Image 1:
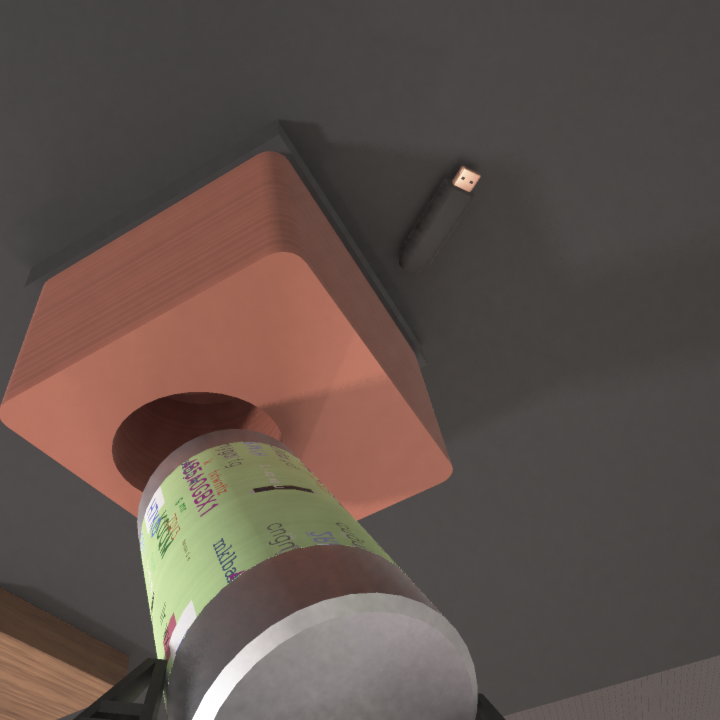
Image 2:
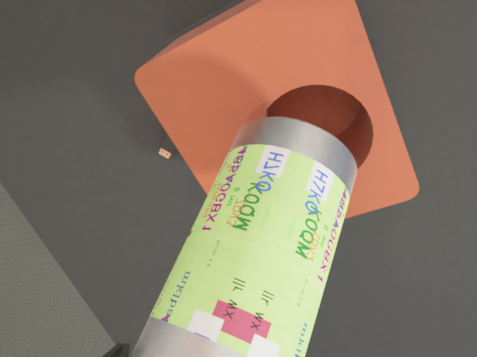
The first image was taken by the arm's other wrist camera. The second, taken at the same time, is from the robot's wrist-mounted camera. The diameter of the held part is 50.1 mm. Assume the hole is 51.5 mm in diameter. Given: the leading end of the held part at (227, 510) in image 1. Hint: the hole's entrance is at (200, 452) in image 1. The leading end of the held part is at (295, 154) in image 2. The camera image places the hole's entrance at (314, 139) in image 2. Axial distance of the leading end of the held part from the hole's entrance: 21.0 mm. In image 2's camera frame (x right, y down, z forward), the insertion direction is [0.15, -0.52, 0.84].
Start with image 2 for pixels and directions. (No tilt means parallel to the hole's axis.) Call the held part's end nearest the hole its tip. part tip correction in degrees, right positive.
-16
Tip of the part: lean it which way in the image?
Left
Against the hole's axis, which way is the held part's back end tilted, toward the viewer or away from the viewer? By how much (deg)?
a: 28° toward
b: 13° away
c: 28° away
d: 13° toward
c
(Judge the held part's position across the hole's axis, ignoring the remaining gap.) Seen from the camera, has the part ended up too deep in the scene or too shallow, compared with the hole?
Too shallow
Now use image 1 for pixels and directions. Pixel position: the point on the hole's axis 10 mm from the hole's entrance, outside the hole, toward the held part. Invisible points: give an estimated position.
(199, 478)
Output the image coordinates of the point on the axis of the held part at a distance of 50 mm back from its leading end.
(270, 597)
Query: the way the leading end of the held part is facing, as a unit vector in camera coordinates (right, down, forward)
[-0.37, -0.18, 0.91]
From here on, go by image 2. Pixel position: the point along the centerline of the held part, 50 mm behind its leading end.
(252, 267)
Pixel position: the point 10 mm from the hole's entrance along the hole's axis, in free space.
(314, 149)
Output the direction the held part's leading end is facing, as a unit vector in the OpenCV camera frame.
[0.37, -0.82, 0.44]
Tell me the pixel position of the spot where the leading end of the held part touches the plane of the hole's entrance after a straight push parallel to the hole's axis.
(296, 132)
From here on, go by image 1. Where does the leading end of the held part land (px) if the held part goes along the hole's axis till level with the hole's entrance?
(227, 456)
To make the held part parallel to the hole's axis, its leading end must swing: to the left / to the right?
right
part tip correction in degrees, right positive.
10
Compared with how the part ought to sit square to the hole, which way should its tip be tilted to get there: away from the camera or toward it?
Toward it
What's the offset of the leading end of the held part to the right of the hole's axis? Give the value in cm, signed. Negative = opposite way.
0.8
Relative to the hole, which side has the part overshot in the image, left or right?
Right
